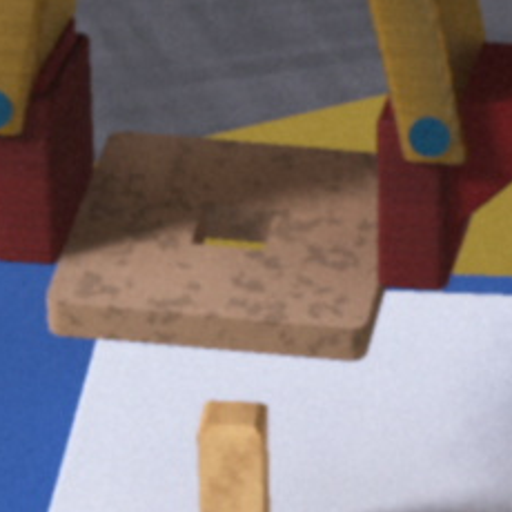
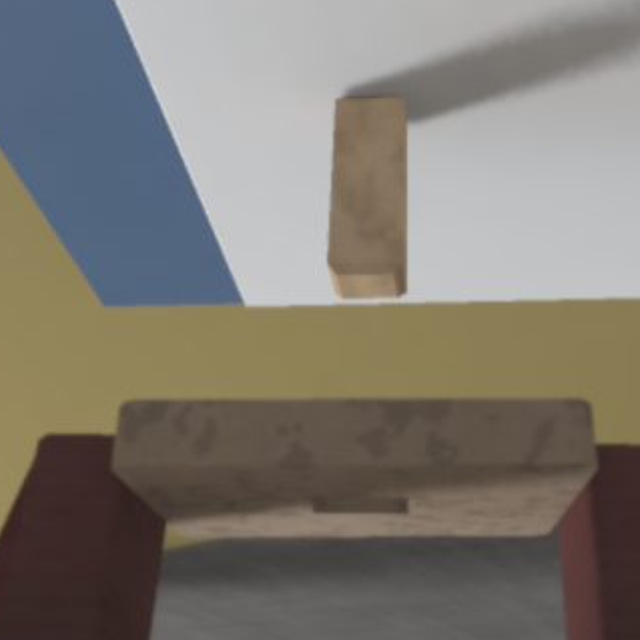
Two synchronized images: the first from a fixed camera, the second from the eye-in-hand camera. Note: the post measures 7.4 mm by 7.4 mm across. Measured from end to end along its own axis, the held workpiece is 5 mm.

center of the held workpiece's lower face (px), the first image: (234,261)
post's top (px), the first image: (231,412)
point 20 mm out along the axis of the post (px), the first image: (227,256)
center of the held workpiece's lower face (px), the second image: (360,447)
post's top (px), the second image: (367,286)
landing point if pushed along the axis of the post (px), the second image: (365,265)
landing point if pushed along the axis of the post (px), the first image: (238,392)
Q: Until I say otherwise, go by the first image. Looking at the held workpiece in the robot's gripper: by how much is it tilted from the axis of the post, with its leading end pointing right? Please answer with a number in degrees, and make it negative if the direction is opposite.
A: 0
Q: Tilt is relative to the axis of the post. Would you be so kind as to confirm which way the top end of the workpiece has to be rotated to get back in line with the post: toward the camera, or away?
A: Away
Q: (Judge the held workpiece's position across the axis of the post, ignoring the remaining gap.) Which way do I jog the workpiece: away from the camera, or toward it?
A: toward
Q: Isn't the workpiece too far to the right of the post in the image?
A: Yes
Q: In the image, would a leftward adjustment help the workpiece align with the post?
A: Yes
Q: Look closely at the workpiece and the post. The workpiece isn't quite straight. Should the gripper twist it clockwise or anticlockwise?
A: anticlockwise
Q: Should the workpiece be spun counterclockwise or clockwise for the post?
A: Counterclockwise
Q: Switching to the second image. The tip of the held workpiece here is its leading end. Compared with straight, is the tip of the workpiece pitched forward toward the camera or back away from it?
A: The tip is pitched forward toward the camera.
